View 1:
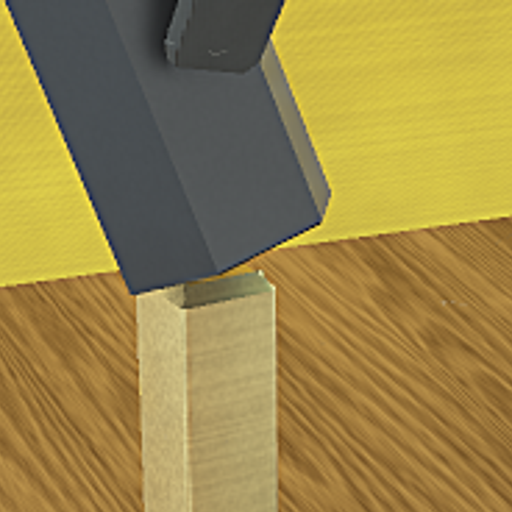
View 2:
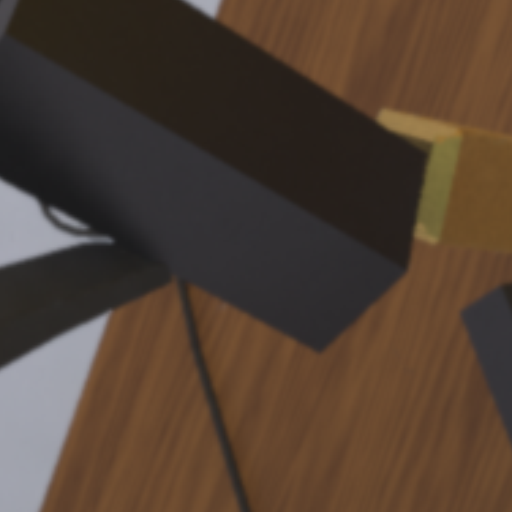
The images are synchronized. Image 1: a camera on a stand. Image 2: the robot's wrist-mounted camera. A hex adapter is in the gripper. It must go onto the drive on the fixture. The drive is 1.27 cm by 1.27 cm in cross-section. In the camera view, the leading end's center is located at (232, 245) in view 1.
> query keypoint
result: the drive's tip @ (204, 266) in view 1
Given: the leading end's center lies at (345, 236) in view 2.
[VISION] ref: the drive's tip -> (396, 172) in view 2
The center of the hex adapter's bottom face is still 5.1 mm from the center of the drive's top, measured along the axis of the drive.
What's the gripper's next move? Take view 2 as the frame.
Swing the hex adapter's tail end 19 degrees toward the bottom of the picture and 13 degrees to the near side, pivoting on its leading end. Turn it 4 degrees counterclockwise, as seen from its tail end. Move the hex adapter 7.7 mm toward the top of the picture and 1.6 mm to the near side. Then push it straight on.
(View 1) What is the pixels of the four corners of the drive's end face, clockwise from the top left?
(144, 261), (222, 245), (265, 271), (186, 289)
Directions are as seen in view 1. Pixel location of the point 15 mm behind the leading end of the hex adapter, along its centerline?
(182, 121)
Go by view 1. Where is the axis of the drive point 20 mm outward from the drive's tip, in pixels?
(200, 98)
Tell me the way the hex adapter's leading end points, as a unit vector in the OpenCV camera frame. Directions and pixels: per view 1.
[0.38, 0.85, 0.37]
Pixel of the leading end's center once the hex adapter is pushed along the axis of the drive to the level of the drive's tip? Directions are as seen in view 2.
(377, 240)
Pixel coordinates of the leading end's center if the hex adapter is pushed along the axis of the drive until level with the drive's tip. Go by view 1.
(233, 288)
